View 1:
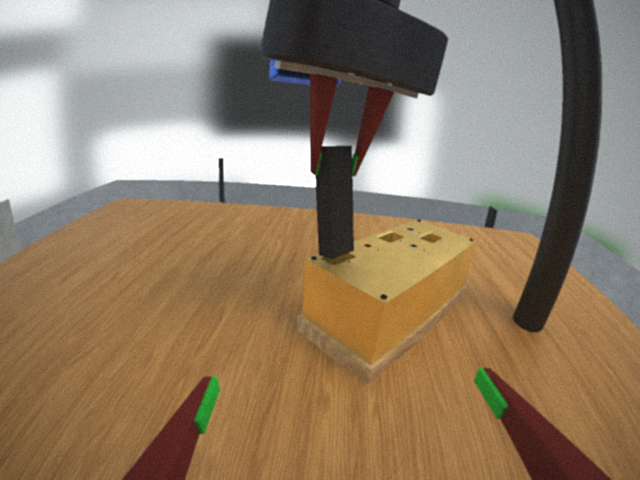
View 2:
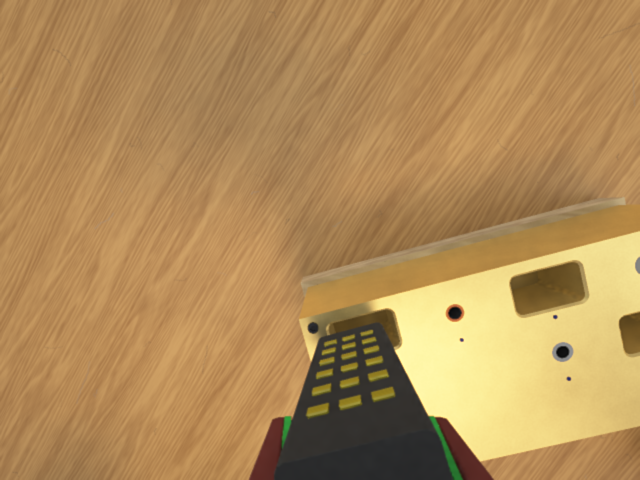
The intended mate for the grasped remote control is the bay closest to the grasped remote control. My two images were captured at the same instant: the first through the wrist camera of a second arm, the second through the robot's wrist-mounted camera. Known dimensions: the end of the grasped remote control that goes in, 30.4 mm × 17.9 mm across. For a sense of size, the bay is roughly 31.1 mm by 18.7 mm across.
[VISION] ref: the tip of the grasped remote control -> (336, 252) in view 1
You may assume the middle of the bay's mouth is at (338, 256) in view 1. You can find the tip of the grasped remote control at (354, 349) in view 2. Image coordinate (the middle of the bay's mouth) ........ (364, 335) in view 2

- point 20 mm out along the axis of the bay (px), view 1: (340, 236)
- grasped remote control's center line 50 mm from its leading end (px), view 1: (334, 197)
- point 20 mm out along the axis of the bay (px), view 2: (369, 354)
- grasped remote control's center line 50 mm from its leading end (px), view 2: (357, 394)
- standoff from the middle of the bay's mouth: 6.6 mm
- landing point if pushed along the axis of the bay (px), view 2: (353, 343)
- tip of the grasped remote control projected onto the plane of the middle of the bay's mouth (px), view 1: (335, 259)
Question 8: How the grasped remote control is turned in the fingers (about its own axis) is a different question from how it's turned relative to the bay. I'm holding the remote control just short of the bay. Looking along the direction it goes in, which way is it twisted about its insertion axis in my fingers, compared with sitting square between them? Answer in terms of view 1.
Counterclockwise
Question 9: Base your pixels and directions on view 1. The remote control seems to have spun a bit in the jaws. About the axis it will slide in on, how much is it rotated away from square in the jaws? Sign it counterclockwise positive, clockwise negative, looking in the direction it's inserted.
16.1°
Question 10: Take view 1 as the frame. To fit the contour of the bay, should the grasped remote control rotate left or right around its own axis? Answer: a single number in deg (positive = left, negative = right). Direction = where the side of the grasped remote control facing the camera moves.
+0.9
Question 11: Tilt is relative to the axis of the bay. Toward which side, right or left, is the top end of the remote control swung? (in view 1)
left
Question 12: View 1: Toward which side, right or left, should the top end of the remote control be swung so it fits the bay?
right
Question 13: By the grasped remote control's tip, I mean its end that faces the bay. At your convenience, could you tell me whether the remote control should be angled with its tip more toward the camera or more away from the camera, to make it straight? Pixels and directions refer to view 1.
Away
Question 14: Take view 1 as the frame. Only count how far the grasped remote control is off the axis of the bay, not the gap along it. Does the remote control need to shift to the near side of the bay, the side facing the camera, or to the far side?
far
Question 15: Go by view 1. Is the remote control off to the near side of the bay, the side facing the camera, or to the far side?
near
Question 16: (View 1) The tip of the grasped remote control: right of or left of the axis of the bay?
left
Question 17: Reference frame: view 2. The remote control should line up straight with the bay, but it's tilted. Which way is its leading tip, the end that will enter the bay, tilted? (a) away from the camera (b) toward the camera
a
